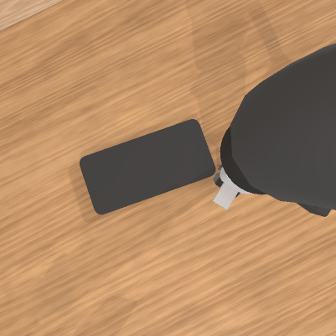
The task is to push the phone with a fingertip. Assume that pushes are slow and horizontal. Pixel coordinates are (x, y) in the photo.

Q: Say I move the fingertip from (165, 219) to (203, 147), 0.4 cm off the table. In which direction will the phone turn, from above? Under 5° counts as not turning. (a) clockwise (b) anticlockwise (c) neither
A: b
